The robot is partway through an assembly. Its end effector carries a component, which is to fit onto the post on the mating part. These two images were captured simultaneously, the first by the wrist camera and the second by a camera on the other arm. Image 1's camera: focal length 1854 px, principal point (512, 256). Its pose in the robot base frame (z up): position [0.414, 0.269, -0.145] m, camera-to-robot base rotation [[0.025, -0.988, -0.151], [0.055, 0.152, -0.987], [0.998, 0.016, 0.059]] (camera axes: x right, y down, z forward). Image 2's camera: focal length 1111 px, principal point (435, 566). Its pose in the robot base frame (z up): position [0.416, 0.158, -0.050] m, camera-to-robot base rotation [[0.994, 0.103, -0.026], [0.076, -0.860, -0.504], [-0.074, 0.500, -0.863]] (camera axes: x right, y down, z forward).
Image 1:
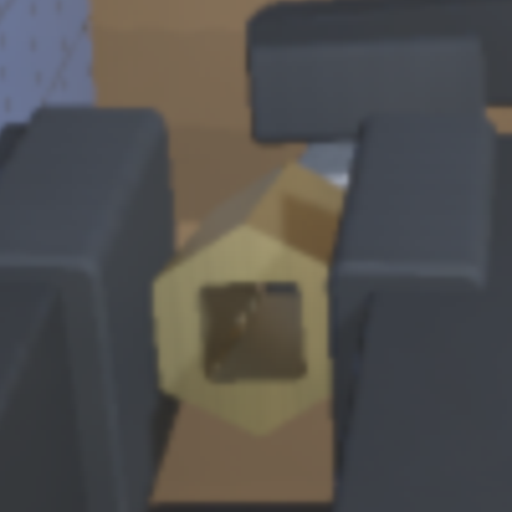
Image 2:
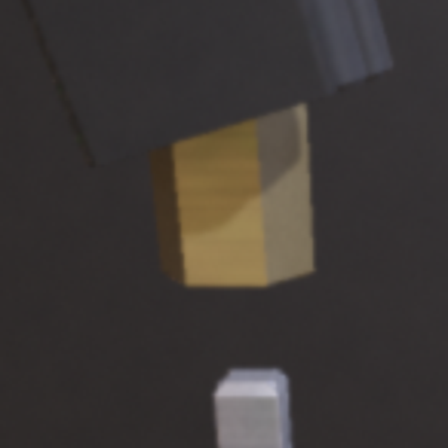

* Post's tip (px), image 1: (322, 216)
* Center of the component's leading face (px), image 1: (297, 251)
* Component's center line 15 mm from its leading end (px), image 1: (269, 300)
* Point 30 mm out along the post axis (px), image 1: (270, 311)
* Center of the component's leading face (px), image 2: (237, 273)
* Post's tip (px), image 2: (250, 376)
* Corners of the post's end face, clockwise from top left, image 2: (228, 368), (280, 368), (273, 383), (219, 383)
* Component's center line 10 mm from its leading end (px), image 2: (229, 162)
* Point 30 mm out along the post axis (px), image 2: (224, 39)
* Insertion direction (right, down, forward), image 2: [0.00, 0.90, 0.44]
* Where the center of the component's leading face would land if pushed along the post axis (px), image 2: (245, 373)
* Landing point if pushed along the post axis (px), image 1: (312, 224)

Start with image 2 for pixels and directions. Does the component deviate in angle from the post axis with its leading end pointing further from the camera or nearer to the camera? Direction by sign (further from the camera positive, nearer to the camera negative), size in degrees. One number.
0.0

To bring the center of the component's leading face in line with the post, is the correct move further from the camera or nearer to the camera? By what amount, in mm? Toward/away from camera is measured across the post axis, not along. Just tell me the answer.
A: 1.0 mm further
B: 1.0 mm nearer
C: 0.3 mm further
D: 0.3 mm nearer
B

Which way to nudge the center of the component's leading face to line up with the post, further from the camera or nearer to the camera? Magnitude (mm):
1.0 mm nearer

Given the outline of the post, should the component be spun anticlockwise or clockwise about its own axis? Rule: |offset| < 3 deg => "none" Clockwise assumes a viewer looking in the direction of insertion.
none

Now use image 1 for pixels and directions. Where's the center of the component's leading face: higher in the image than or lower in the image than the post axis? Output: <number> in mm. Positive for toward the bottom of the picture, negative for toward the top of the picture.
0.6

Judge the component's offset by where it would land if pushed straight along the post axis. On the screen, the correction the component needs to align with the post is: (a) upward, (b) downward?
(a) upward
